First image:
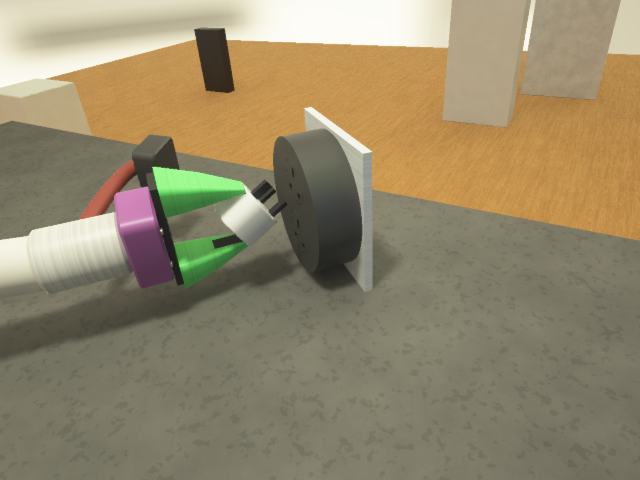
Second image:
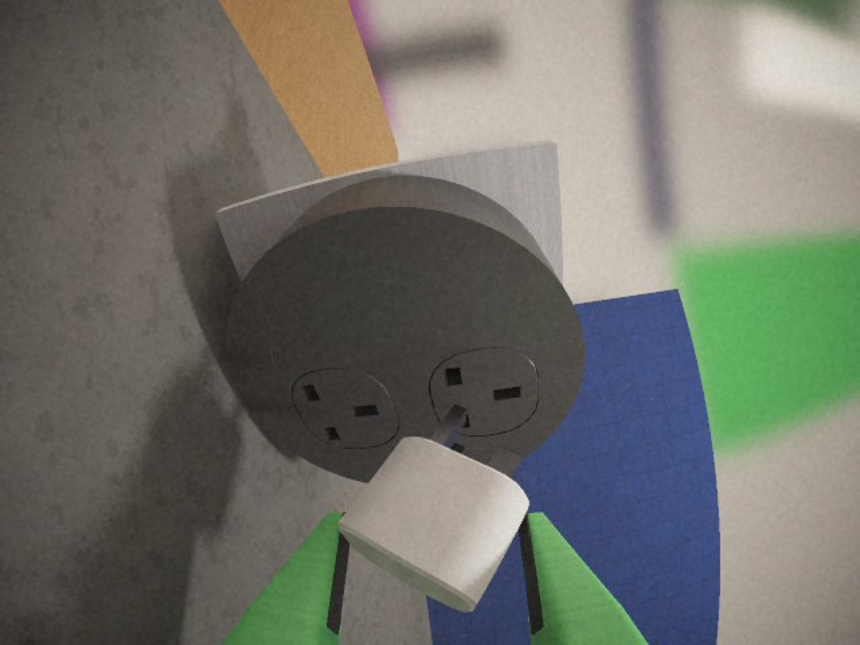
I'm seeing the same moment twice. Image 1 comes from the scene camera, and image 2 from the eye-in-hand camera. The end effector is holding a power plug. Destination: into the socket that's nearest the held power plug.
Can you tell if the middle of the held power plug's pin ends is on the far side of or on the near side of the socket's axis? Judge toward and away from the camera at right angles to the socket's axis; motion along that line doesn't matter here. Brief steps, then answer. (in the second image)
The second image: tip at (487, 443), socket at (485, 396)
The first image: tip at (273, 188), socket at (293, 181)
Let g be the gap along the axis, d the offset away from the second image's camera, and s the offset to the right in the second image
s ≈ -1.2 mm
In the second image it looks 14.5 mm out along the axis: 0.71 g + 0.7 d = 14.5
In the first image it looks 17.8 mm out along the axis: 0.97 g - 0.22 d - 0.11 s = 17.8
Solving: g = 18.6 mm, d = 1.8 mm
Answer: Far side
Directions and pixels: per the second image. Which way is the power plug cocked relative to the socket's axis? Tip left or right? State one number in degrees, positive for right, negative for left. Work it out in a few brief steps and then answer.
Tip at (487, 443)
30 mm back along its center line: (438, 524)
If it were straight, that would be at (497, 530)
The difference has a component of 59.2 px left
At about 3.78 px/mm, that's 59.2 / 3.78 = 15.7 mm
Its back end leans asin(15.7 / 30) = 32° that way, so its tip points right
Answer: 32
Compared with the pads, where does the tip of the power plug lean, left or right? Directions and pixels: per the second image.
Right
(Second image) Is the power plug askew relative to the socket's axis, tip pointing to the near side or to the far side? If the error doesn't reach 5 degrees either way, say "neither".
neither
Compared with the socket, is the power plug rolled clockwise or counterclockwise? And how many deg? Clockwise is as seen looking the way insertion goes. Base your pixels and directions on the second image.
10 degrees clockwise
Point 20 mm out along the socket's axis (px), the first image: (271, 186)
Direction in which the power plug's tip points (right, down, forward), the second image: [0.51, -0.58, 0.63]
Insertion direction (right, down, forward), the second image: [0.00, -0.55, 0.84]
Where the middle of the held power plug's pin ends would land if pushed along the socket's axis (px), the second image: (482, 400)
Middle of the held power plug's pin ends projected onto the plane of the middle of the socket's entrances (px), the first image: (294, 183)
